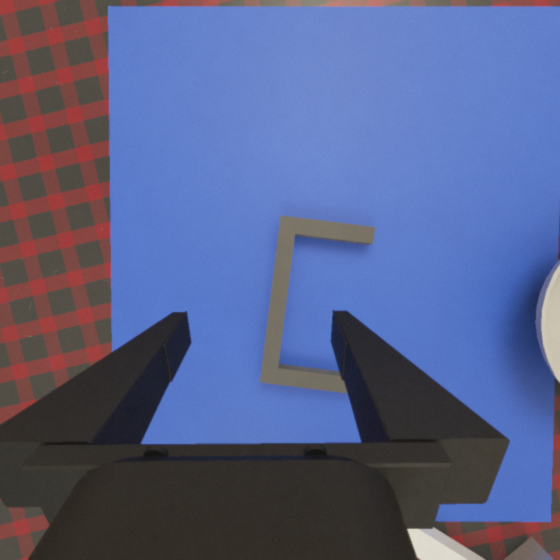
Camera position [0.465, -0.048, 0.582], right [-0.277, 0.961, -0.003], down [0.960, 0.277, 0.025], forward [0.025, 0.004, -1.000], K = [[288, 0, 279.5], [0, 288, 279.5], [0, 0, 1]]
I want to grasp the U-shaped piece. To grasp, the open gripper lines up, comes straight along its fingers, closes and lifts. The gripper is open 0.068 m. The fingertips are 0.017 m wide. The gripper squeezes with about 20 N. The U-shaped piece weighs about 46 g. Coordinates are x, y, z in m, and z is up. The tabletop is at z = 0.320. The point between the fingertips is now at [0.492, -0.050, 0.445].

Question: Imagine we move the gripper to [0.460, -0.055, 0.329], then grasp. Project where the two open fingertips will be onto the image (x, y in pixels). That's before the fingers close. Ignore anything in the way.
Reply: [236, 265] and [313, 265]

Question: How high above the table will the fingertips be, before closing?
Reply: 0.009 m

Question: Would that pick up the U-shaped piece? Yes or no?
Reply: Yes
